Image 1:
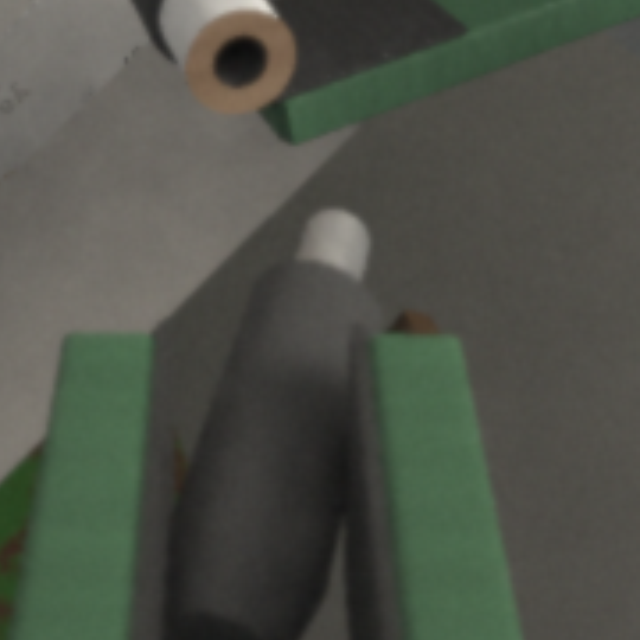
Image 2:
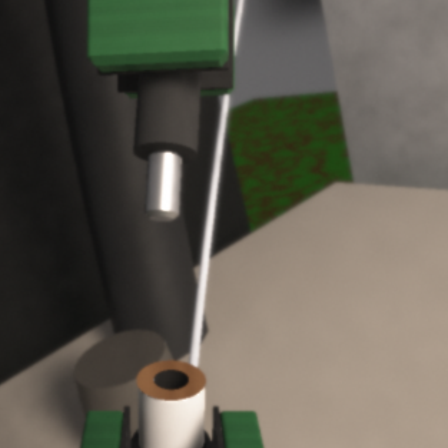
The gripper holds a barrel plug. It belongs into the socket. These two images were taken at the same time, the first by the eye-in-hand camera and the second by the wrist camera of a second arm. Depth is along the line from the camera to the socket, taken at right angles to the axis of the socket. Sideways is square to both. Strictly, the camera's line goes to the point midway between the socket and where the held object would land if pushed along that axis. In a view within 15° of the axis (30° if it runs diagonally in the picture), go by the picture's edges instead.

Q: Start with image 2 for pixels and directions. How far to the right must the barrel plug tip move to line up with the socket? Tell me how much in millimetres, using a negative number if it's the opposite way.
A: +1.7
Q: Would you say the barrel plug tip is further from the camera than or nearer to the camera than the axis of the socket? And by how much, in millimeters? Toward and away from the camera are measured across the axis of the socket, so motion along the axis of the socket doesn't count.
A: Further, 0.2 mm
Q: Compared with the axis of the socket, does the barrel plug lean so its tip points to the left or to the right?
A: Left
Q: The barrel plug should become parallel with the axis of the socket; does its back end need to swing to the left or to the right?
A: Left
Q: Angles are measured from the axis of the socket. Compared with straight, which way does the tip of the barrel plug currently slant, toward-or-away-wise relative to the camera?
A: Toward the camera
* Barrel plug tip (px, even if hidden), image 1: (338, 232)
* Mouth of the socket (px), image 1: (240, 61)
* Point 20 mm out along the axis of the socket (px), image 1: (303, 160)
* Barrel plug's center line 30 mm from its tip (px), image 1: (260, 510)
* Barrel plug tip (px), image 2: (161, 218)
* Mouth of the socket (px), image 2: (171, 379)
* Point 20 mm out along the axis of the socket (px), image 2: (171, 271)
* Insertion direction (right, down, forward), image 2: [0.00, 0.97, 0.25]
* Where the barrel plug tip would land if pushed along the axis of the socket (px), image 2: (161, 378)
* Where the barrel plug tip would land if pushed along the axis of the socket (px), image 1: (241, 76)
